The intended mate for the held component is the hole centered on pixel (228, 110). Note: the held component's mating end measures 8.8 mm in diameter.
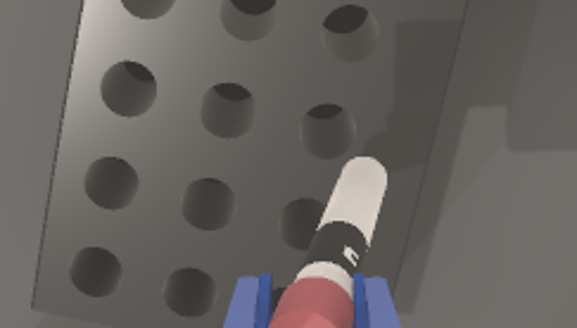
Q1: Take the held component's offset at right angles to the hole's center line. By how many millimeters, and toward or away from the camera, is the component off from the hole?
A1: 10.3 mm away from the camera.
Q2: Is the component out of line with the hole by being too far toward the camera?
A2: No
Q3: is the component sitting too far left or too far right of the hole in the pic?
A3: too far right
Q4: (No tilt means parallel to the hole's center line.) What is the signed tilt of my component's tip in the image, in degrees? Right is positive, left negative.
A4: 10.4°
